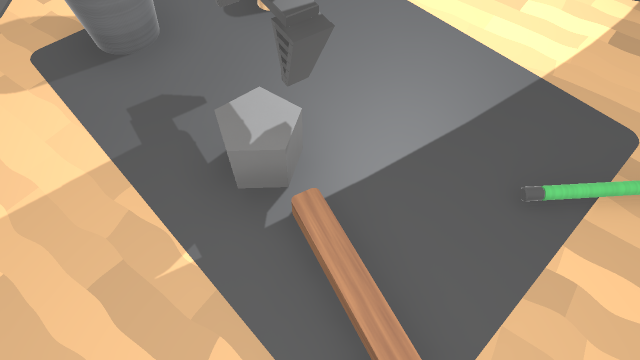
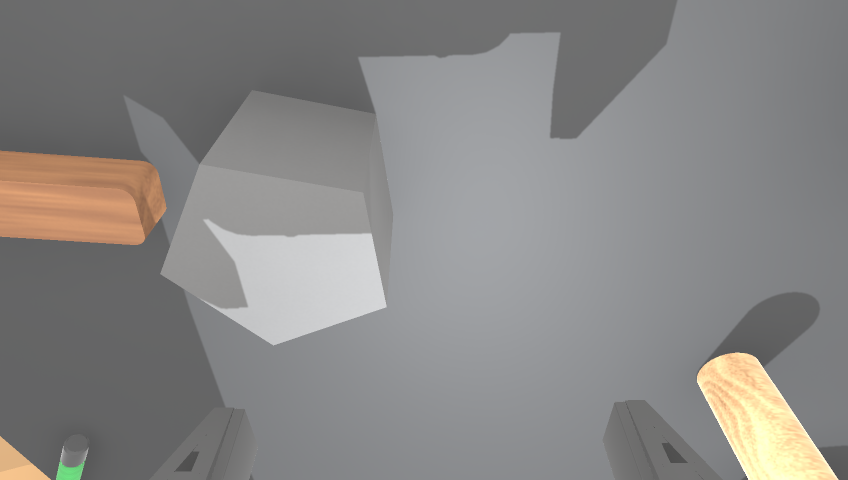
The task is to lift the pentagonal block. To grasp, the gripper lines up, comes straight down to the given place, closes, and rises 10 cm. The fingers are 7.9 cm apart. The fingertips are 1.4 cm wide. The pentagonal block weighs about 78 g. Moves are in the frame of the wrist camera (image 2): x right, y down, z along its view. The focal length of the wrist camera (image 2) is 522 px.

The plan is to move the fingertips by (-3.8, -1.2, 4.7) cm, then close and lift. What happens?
The fingers miss it, and close on air.

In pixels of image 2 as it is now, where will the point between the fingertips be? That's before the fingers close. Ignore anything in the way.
(306, 333)

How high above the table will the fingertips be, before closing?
2.6 cm

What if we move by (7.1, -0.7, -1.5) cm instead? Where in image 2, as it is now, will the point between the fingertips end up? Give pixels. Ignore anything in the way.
(797, 415)
